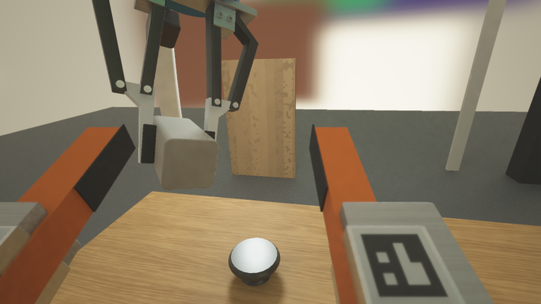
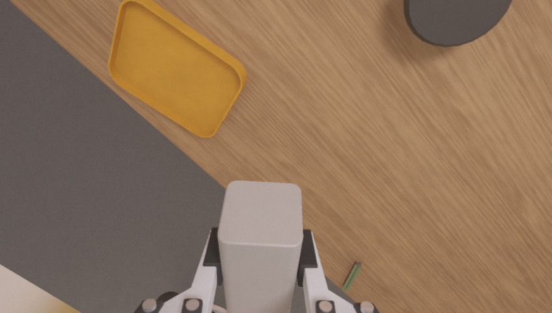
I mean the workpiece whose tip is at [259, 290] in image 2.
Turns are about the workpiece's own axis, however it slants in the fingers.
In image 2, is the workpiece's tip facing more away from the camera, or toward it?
away
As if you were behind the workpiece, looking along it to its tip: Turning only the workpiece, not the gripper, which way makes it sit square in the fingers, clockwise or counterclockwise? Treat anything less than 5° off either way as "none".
none
